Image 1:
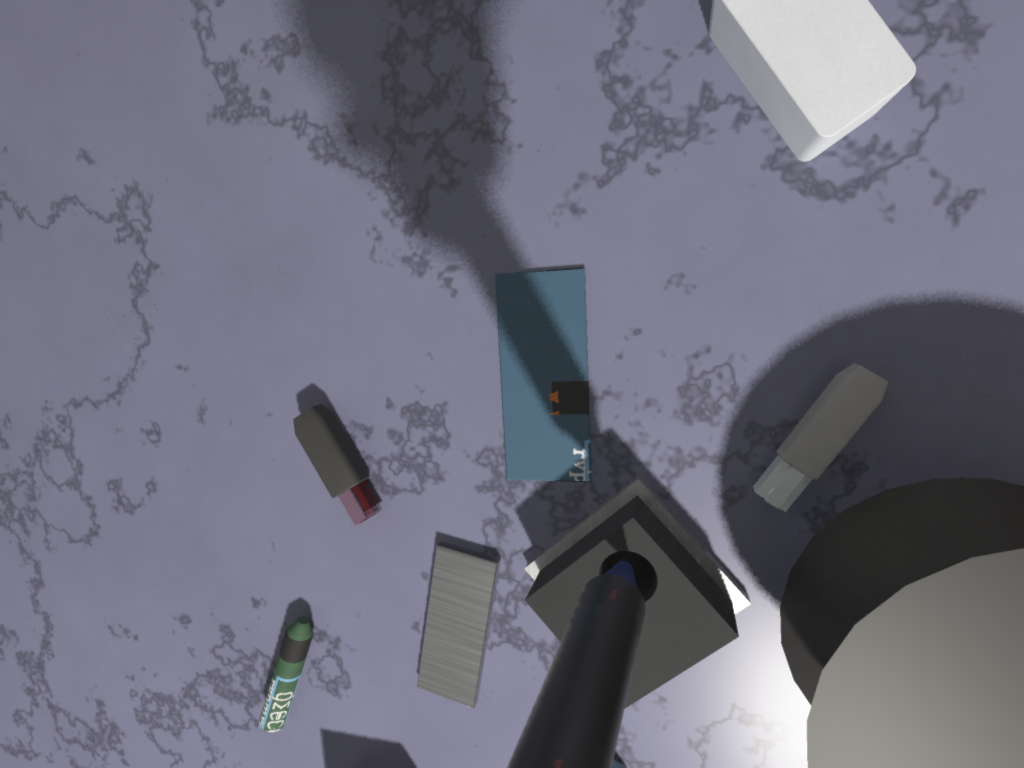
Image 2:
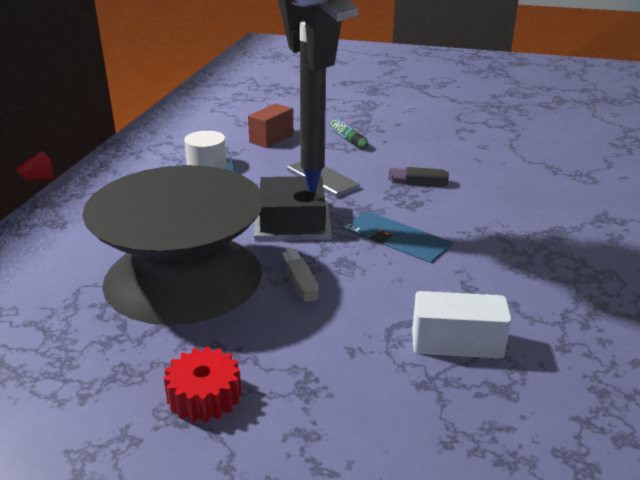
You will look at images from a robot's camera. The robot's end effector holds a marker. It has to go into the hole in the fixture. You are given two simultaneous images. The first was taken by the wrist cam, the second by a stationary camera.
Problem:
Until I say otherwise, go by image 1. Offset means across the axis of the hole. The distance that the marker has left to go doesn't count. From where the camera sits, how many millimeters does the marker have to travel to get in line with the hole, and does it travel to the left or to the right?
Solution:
1.3 mm, to the right

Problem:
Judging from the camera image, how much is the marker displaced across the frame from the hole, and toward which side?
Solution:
1.3 mm toward the left

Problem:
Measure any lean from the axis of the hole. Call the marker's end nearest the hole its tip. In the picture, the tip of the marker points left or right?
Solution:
right

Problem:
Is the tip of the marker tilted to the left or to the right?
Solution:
The tip is tilted to the right.

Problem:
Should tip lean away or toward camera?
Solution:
away

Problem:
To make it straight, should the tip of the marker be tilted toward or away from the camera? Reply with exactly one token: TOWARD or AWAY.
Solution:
AWAY

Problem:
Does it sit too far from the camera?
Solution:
No.
